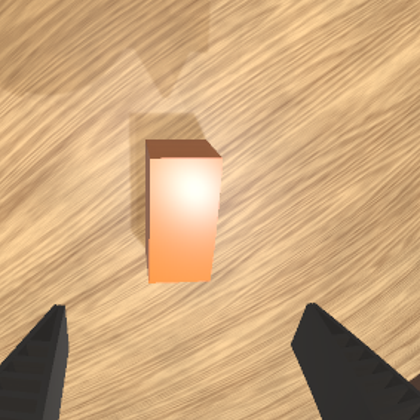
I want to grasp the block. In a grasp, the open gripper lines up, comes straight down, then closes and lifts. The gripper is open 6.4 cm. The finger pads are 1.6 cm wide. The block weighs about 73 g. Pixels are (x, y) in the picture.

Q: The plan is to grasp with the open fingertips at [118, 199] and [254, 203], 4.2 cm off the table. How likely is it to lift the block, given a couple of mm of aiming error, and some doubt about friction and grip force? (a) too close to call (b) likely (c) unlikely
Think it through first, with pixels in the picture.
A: Way in: clear.
Between the pads: nothing. They close 0.7 cm short of it.
Answer: c
